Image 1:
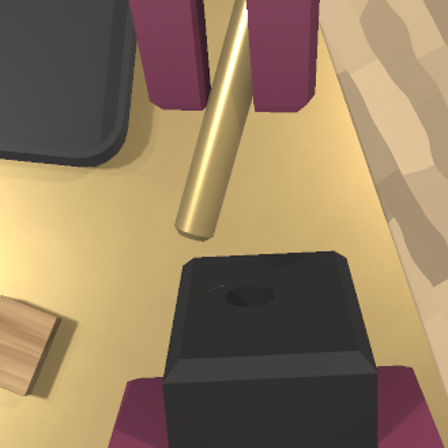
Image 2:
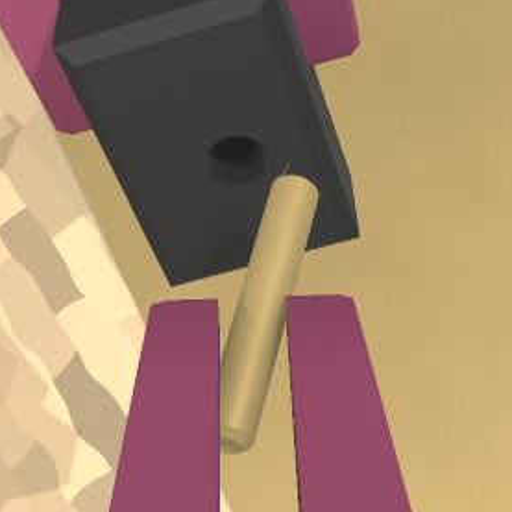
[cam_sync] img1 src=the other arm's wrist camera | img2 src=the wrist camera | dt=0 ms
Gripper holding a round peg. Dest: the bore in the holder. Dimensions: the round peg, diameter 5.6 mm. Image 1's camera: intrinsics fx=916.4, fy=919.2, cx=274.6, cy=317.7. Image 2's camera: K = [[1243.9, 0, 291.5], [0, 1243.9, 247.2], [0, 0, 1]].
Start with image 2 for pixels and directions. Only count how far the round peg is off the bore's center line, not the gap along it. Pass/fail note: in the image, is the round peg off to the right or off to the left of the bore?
Off to the right

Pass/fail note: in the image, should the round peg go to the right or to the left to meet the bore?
To the left

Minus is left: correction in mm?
-7.0 mm

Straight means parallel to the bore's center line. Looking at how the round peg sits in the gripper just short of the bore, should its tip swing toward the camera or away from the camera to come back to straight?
Its tip should swing 14.5° away from the camera.

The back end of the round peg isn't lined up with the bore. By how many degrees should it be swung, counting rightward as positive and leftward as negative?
+15.9°

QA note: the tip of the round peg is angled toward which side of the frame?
Right

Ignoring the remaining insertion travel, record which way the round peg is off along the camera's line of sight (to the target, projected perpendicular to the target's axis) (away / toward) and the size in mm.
Toward, 3.0 mm

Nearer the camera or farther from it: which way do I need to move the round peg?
Farther from it.
